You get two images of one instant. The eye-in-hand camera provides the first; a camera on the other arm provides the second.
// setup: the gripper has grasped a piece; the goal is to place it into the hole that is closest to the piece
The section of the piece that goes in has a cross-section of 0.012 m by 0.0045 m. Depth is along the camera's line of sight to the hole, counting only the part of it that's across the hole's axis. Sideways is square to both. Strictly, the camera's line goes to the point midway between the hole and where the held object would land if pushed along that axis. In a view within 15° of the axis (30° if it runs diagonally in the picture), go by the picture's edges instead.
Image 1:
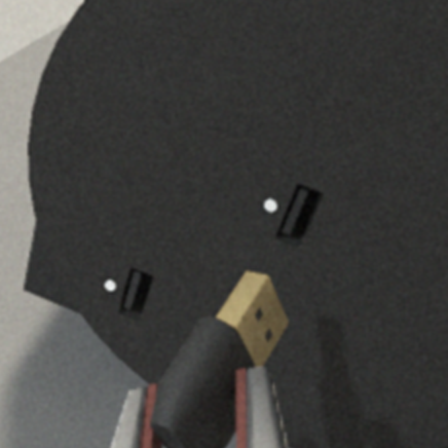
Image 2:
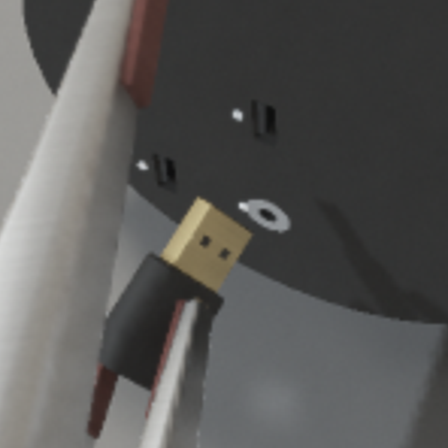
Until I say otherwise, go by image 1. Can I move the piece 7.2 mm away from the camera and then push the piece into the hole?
No. That move goes the wrong way. Tilt the piece's rear end 11° right and 22° towards the camera, pivoting on its tip. Twist it 32° clockwise, as seen from its rear end. Move the piece 7.2 mm towards the camera. Then push it straight in.
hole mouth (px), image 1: (298, 216)
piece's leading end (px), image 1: (268, 296)
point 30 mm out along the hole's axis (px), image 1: (263, 316)
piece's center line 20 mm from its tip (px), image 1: (209, 391)
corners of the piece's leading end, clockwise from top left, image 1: (245, 270), (269, 274), (289, 322), (267, 317)
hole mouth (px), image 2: (264, 123)
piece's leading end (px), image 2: (226, 214)
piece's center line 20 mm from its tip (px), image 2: (161, 317)
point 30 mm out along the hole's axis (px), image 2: (183, 261)
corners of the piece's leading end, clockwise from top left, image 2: (197, 195), (211, 204), (254, 233), (240, 224)
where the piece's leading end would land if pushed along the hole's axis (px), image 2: (265, 146)
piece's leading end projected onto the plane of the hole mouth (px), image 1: (285, 247)
